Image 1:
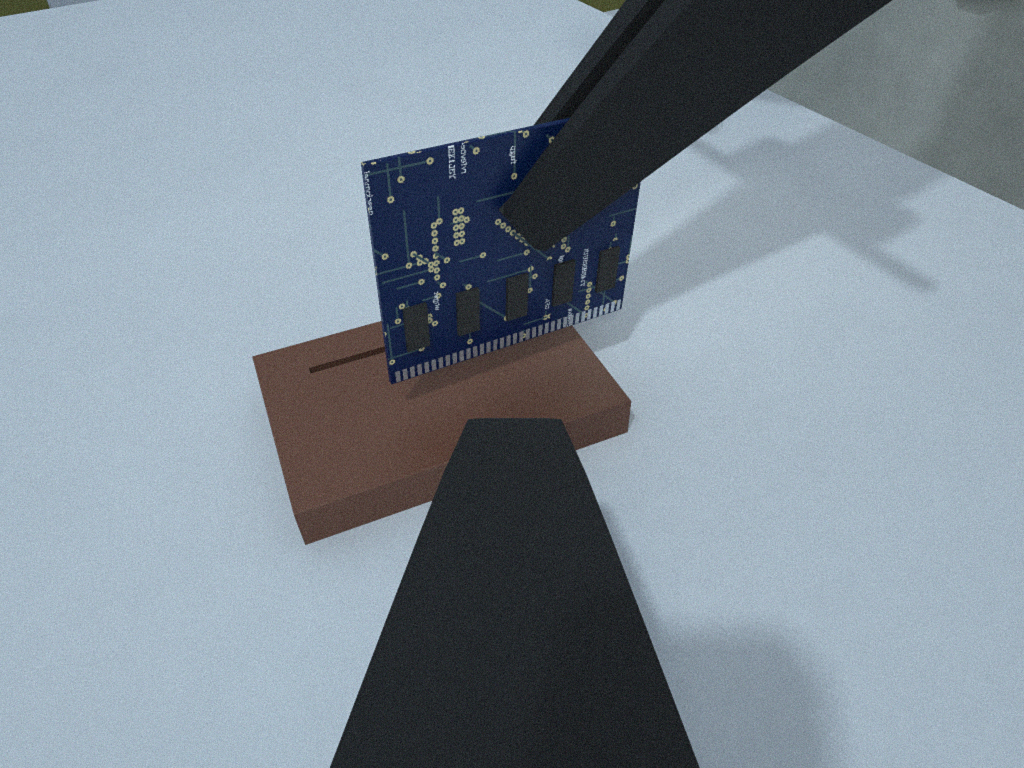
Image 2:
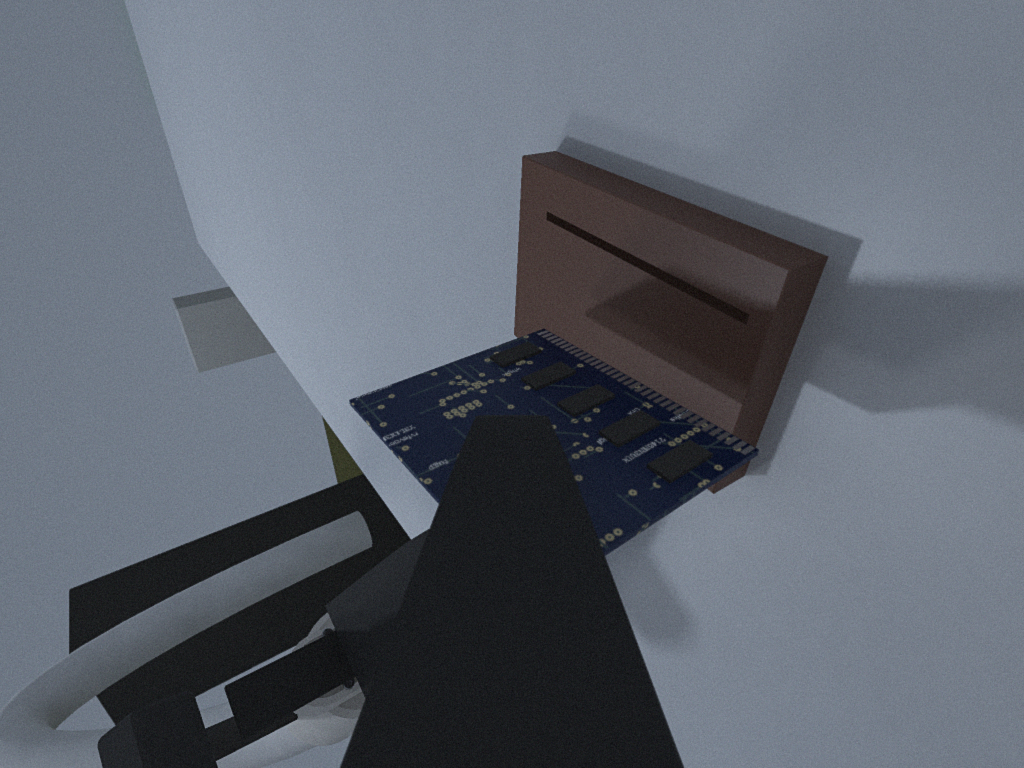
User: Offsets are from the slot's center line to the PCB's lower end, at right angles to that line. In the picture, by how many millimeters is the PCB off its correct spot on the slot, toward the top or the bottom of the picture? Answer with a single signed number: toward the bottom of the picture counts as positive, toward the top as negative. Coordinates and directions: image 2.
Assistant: +29.6 mm
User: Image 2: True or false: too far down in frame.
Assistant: True
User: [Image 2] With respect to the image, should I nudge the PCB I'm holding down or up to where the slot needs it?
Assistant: up
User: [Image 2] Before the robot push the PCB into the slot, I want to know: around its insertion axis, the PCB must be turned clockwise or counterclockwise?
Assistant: Clockwise
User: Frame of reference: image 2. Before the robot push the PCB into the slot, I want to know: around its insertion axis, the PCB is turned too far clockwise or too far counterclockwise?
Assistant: Too far counterclockwise
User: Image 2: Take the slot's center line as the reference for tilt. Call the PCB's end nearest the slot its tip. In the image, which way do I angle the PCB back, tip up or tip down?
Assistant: Tip down
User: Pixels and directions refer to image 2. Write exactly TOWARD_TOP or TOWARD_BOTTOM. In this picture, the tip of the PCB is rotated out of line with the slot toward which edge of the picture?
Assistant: TOWARD_TOP
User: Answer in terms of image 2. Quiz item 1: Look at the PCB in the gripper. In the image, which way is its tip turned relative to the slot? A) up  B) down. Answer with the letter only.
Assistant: A
